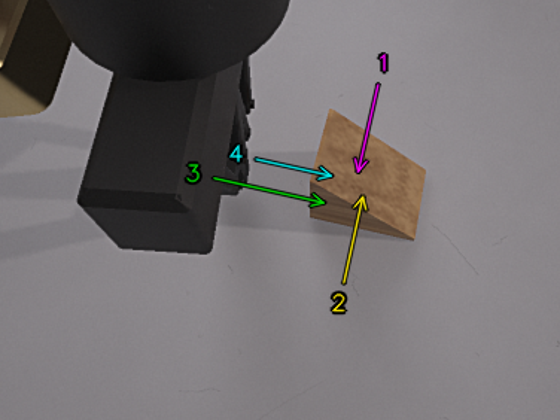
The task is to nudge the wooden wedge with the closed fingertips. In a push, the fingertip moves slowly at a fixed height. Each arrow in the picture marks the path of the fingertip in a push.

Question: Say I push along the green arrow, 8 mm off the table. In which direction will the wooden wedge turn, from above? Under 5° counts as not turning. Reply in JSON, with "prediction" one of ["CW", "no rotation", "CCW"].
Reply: {"prediction": "CCW"}
